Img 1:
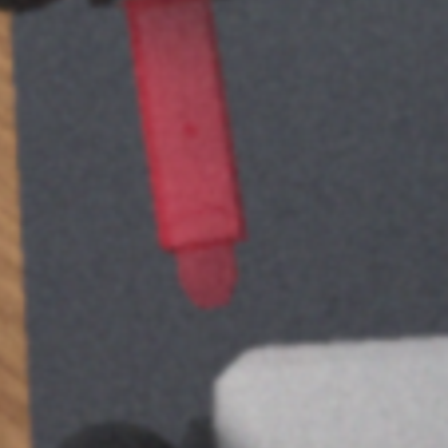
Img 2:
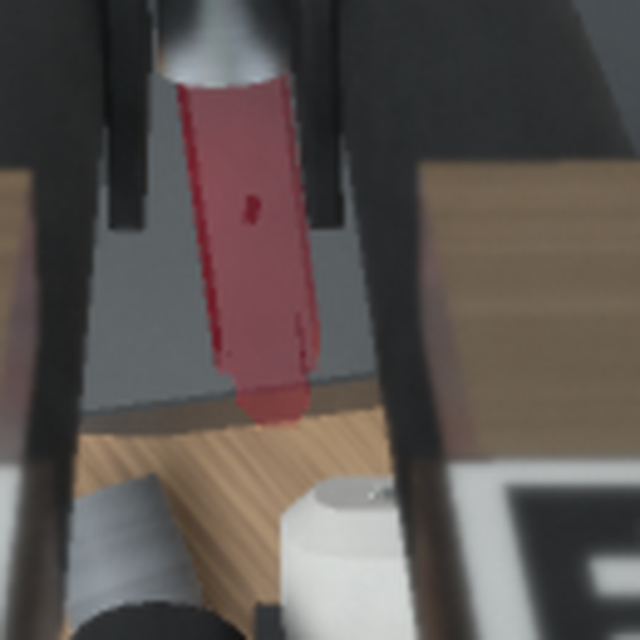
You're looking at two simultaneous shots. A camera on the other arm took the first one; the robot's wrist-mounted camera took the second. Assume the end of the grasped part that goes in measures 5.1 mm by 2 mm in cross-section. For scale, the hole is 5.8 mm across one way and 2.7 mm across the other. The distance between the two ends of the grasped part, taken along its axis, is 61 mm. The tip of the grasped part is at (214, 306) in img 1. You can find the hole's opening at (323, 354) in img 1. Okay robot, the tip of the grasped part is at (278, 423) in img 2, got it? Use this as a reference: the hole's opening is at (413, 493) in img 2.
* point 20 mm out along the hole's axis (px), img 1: (312, 140)
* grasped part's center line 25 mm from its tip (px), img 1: (173, 32)
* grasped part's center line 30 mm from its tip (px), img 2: (226, 37)
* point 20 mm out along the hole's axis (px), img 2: (408, 214)
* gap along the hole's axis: 0.5 cm
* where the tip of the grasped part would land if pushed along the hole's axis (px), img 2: (279, 491)
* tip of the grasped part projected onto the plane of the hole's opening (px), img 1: (216, 361)
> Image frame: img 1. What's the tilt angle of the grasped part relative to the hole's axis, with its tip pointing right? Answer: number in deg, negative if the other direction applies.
6
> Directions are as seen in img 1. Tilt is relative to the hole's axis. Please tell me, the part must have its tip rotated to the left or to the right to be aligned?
To the left.
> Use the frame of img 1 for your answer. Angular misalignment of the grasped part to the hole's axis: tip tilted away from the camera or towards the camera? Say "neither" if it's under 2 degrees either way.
away
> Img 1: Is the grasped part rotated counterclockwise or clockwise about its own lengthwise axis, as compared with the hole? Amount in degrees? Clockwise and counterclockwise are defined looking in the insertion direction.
Unclear from this view: somewhere between 34 degrees clockwise and 2 degrees clockwise. I'd look again from closer, or from another side.
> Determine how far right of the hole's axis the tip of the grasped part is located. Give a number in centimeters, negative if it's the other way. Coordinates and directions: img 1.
-0.9
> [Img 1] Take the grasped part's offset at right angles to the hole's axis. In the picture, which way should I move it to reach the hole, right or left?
right
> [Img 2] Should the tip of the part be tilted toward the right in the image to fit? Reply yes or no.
no
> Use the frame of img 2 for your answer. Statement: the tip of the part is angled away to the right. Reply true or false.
true
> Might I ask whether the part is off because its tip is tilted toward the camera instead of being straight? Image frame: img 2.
No
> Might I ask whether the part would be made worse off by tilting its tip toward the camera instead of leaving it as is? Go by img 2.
No
